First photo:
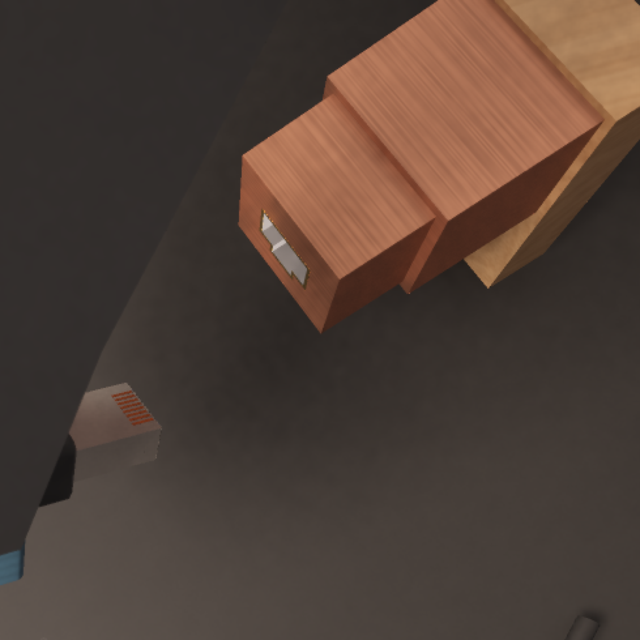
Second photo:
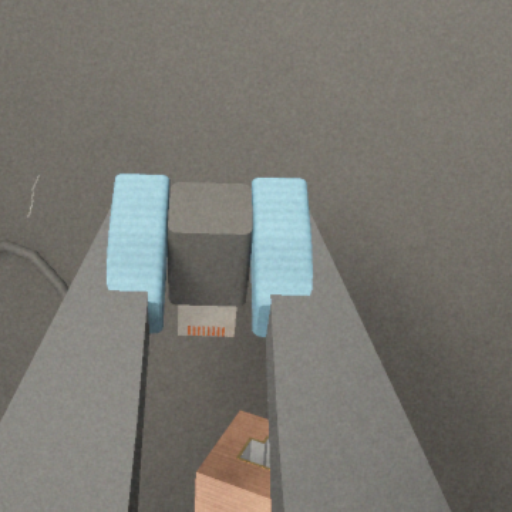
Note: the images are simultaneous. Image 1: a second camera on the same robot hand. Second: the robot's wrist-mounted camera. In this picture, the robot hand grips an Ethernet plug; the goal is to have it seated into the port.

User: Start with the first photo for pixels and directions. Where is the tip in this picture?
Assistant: [142, 420]
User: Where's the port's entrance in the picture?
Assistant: [284, 249]
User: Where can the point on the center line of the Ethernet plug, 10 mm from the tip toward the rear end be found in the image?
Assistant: [84, 435]
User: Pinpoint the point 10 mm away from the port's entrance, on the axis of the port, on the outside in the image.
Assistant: [231, 284]
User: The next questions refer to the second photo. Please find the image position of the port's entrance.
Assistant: [270, 456]
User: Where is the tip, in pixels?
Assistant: [206, 322]
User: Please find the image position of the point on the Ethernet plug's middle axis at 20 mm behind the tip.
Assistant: [208, 266]
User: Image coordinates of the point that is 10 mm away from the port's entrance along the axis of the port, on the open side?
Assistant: [272, 419]
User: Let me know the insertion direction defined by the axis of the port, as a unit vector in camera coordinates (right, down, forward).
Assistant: [-0.03, 0.94, 0.33]
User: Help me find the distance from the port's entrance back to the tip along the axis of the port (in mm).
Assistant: 35.2
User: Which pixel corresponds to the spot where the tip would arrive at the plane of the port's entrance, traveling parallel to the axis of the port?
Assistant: [200, 460]
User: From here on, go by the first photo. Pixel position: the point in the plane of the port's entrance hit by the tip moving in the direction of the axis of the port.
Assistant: [339, 292]
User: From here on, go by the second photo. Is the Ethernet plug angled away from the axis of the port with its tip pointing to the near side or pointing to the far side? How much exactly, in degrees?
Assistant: 27.7° to the far side
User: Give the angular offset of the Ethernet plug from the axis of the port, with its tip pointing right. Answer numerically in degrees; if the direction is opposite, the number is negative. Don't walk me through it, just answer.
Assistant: -1.4
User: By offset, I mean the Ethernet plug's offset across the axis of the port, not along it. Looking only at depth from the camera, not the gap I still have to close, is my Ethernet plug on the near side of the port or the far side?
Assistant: It's on the near side.
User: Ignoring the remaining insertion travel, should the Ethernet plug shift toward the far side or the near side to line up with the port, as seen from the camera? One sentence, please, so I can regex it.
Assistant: It should shift toward the far side.
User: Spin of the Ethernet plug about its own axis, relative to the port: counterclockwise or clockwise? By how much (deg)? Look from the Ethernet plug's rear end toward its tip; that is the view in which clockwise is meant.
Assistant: 25.2° counterclockwise
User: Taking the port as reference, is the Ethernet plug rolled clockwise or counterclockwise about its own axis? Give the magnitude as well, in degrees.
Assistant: 25.2° counterclockwise
